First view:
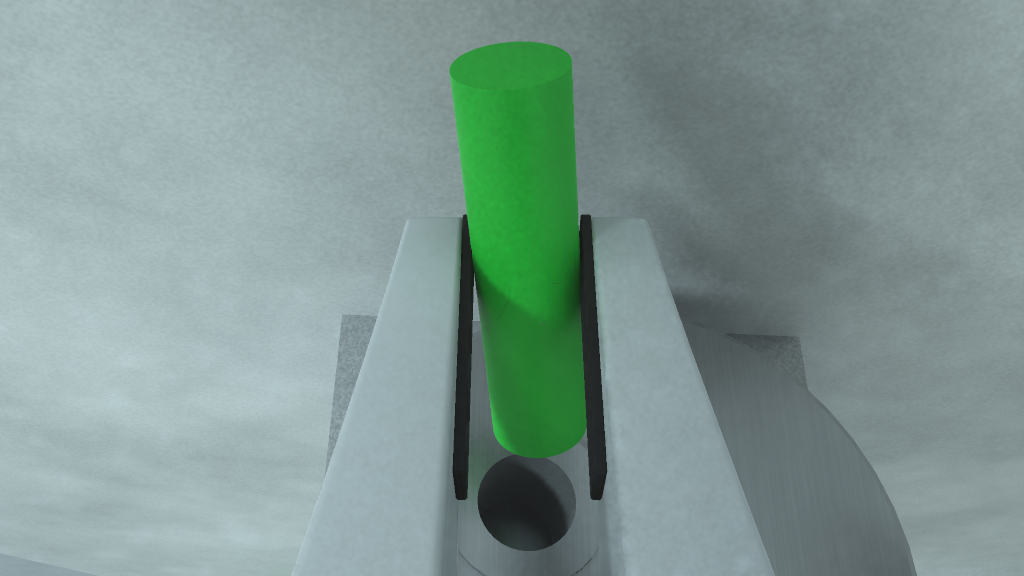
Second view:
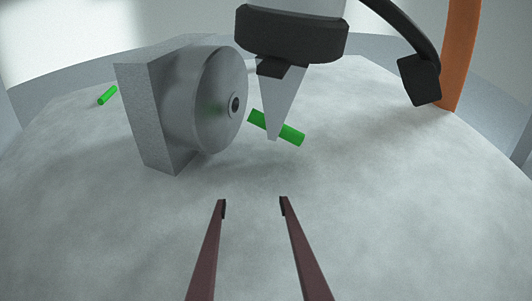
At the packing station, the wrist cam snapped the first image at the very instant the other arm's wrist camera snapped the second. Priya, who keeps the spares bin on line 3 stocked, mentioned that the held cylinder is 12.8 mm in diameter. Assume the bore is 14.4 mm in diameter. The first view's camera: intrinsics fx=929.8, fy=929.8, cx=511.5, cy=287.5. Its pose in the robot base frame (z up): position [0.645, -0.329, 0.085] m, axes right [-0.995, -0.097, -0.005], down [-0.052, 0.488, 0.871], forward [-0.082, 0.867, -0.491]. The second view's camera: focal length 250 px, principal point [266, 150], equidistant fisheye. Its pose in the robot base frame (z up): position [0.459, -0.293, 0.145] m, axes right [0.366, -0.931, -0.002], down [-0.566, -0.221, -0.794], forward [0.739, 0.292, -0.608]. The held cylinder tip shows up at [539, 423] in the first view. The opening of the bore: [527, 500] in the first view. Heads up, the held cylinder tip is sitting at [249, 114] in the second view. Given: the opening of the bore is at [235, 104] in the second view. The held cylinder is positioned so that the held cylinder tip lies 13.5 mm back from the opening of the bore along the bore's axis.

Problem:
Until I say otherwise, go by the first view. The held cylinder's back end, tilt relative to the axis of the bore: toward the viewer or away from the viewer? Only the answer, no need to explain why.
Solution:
away
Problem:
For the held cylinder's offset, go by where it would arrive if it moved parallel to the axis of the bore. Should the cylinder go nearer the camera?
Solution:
Yes
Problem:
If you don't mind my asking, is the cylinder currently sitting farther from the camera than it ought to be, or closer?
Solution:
farther
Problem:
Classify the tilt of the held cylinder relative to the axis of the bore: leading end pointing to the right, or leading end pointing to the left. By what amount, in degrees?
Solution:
right, 17°
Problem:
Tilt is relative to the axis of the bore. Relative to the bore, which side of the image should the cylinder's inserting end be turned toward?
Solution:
Left
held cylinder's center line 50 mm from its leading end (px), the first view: [511, 77]
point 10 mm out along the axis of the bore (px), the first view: [535, 479]
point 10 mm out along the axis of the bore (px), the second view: [245, 106]
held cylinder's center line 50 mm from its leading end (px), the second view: [300, 139]
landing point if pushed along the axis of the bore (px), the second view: [235, 111]
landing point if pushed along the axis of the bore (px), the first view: [528, 456]
